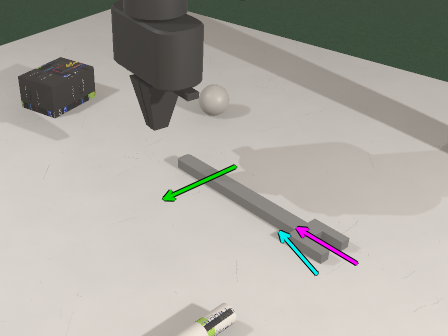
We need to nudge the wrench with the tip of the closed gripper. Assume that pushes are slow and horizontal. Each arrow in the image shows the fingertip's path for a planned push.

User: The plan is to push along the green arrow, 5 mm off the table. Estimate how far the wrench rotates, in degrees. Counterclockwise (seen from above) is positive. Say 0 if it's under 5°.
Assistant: 36
